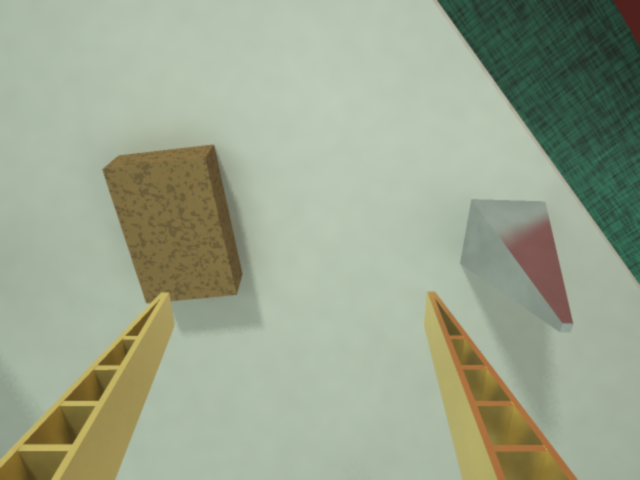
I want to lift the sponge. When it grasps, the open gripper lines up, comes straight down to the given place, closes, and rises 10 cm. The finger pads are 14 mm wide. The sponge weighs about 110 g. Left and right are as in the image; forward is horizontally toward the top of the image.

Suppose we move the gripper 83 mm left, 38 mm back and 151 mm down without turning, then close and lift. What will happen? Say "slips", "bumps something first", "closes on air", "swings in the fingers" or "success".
success

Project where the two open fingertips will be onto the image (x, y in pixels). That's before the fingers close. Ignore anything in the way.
(113, 222) and (248, 221)

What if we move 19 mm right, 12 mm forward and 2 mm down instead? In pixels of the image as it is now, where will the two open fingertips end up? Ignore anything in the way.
(225, 275) and (484, 274)

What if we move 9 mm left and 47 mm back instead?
(163, 410) and (389, 410)
